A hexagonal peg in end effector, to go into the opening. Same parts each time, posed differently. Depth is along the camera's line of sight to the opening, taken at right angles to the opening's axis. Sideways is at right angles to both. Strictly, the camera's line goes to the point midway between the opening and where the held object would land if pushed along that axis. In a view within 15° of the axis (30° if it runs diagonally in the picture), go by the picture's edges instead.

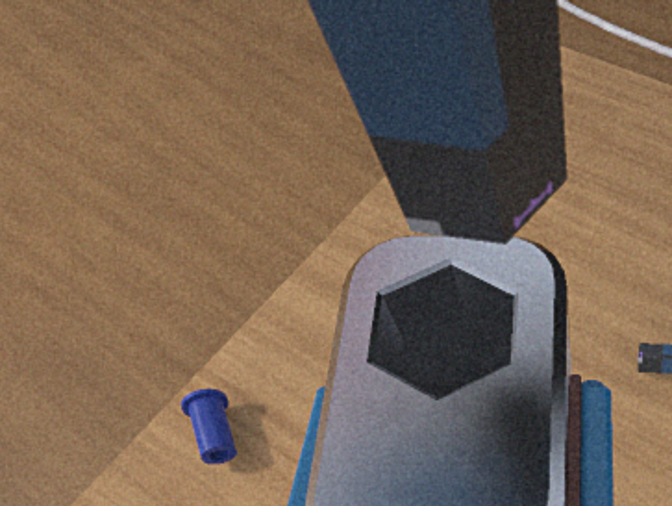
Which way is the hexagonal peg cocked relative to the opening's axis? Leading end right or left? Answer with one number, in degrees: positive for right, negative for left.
+2
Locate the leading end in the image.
[475, 167]

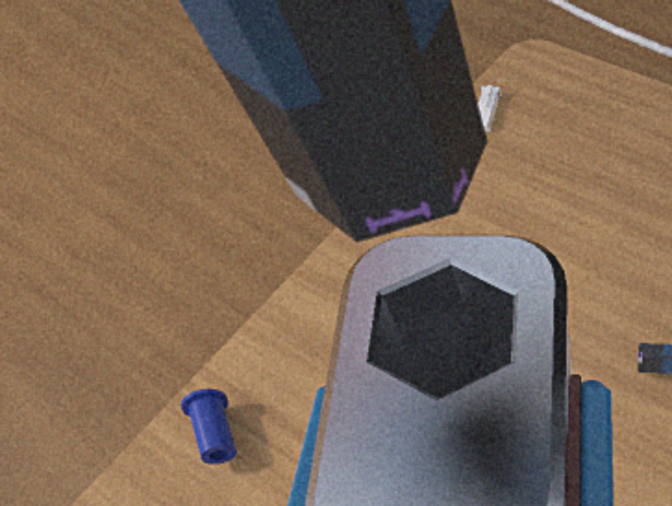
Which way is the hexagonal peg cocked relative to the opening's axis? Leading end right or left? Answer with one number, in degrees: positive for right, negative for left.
+3
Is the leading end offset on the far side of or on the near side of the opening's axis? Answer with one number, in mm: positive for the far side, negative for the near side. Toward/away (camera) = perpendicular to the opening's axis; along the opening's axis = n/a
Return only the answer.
-1.8
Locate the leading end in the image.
[393, 168]

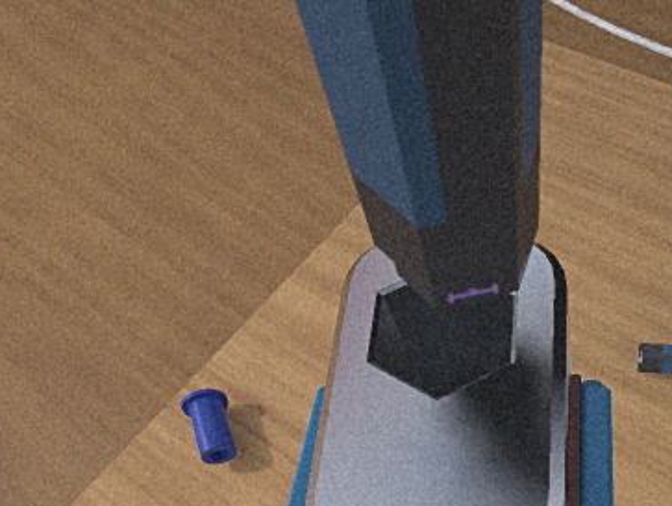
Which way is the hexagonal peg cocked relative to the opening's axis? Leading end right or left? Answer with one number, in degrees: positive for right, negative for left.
-4
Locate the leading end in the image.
[460, 242]
